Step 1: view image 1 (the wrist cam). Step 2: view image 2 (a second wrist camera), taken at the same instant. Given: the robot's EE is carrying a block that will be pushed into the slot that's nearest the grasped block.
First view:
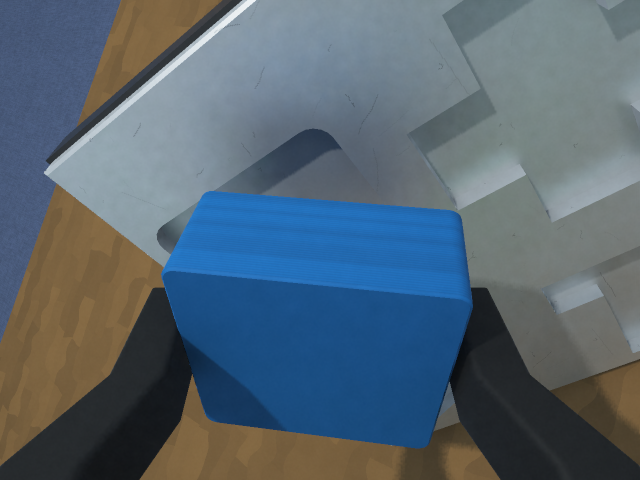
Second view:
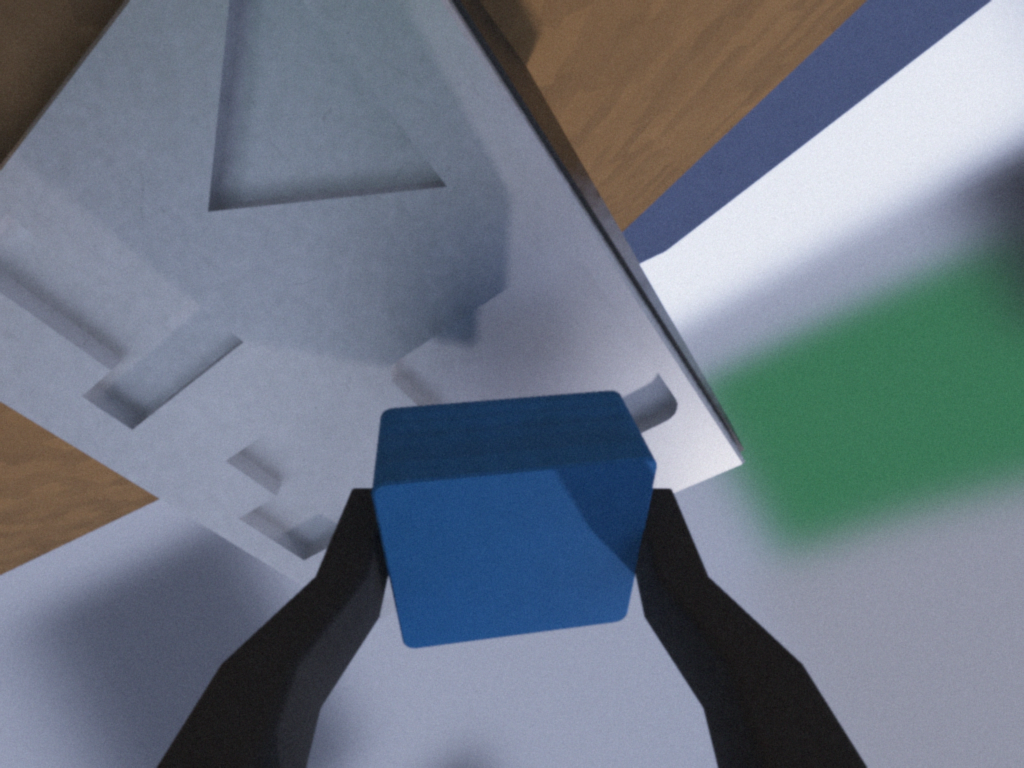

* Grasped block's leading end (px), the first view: x=327, y=289
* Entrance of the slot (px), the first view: x=296, y=252
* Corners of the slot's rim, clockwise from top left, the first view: x=147, y=235, x=318, y=119, x=435, y=268, x=280, y=343
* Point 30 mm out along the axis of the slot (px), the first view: x=293, y=324
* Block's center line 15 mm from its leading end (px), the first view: x=319, y=335
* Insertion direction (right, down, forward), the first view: [-0.01, -0.64, 0.77]
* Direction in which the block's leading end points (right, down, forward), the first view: [0.13, -0.66, 0.74]
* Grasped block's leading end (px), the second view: x=504, y=486
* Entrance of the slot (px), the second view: x=537, y=392
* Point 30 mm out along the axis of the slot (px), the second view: x=540, y=463
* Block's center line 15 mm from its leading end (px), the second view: x=512, y=529
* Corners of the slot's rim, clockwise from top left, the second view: x=381, y=371, x=571, y=246, x=685, y=412, x=512, y=495
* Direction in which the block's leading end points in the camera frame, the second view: [-0.13, -0.55, 0.82]
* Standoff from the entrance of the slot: 27 mm
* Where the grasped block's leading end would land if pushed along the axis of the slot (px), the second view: x=506, y=420
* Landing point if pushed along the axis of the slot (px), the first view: x=325, y=224
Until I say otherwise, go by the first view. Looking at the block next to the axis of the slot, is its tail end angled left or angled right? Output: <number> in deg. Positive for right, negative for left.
-8
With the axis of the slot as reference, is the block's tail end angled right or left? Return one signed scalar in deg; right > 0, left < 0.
-8
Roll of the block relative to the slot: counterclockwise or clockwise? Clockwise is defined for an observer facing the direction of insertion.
Clockwise
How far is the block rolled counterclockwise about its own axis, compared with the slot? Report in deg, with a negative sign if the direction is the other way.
-36
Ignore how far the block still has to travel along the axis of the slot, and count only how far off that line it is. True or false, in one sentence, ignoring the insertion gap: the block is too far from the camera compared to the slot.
False, it is not too far from the camera.
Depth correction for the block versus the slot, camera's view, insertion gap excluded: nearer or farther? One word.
farther
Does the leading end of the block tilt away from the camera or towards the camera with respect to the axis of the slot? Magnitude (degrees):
3° towards
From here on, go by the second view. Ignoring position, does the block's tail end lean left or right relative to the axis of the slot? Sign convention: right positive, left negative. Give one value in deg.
8
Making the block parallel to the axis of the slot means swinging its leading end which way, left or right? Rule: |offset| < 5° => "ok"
Right
